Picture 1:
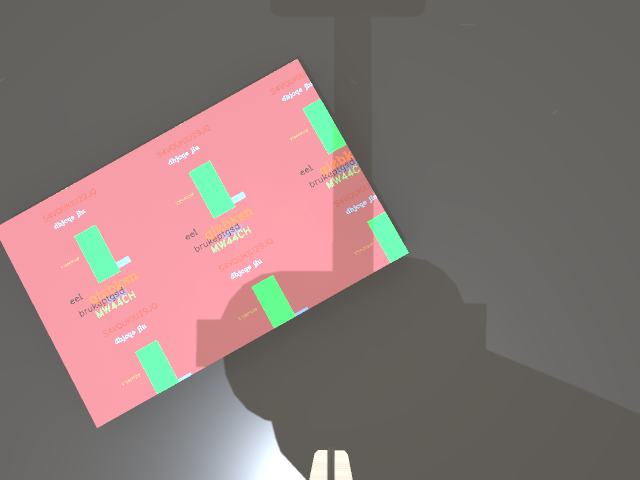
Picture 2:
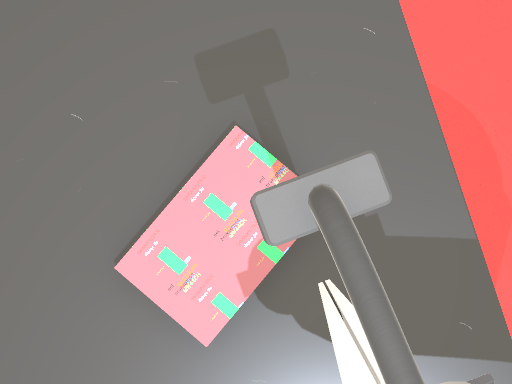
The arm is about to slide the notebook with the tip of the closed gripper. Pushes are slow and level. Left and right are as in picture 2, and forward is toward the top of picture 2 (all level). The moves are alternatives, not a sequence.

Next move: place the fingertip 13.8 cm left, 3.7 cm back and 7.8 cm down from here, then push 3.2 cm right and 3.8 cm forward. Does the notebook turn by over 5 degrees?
No

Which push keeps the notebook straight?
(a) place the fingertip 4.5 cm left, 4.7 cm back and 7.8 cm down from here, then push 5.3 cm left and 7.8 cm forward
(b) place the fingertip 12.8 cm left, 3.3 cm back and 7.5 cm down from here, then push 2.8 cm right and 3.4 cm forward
(b)

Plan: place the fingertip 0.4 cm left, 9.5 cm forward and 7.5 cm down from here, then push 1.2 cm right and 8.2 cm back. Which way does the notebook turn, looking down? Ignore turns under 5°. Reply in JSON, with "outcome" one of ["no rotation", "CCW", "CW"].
{"outcome": "CW"}

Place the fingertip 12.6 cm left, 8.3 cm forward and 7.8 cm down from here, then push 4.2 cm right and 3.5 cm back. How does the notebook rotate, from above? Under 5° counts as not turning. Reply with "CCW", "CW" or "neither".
neither

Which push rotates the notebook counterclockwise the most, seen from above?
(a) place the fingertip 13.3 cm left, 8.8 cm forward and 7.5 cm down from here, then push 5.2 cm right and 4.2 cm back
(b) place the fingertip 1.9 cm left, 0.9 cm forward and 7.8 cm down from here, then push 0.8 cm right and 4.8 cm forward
(b)

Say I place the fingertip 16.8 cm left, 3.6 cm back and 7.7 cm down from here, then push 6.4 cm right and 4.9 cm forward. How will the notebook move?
It slides along with almost no turn.
